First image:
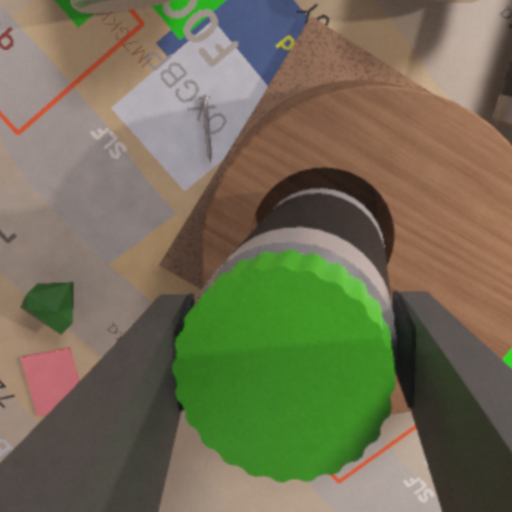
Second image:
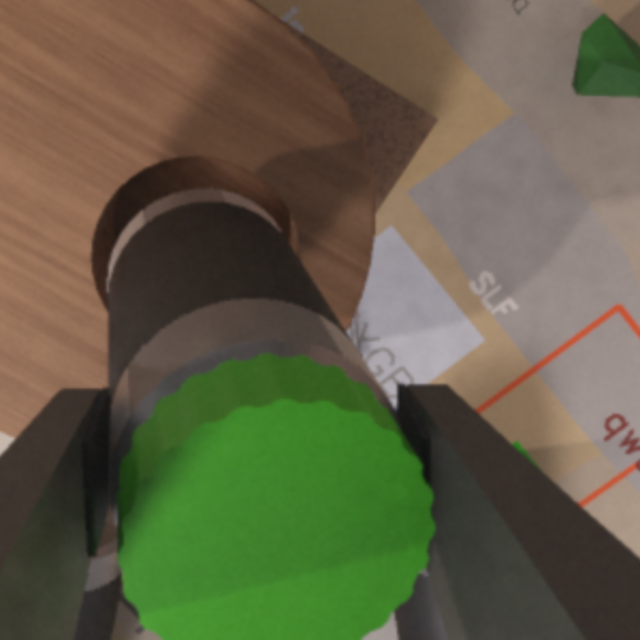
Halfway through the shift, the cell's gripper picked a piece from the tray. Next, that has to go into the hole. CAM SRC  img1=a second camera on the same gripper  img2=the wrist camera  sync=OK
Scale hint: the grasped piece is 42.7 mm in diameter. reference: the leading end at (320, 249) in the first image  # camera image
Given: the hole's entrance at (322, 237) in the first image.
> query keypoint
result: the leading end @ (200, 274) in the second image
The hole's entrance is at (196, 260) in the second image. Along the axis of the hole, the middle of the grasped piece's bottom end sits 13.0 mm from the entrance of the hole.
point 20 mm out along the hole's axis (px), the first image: (327, 256)
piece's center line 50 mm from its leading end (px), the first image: (305, 297)
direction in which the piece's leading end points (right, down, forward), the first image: [0.15, -0.09, 0.99]
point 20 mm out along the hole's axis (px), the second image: (191, 283)
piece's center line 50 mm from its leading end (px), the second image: (231, 377)
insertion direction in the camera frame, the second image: [0.00, -0.18, 0.98]
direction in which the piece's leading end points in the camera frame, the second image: [-0.15, -0.27, 0.95]
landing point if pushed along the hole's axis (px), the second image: (202, 260)
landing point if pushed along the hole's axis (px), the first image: (318, 237)
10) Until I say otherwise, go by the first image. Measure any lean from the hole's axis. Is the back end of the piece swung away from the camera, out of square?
No
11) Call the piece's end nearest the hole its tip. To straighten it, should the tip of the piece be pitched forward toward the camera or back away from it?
The tip should be pitched forward toward the camera.
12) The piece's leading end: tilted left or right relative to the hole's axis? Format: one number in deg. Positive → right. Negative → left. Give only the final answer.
7
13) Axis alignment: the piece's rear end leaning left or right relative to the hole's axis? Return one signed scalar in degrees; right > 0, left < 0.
-7
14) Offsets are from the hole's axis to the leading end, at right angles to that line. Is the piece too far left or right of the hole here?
left
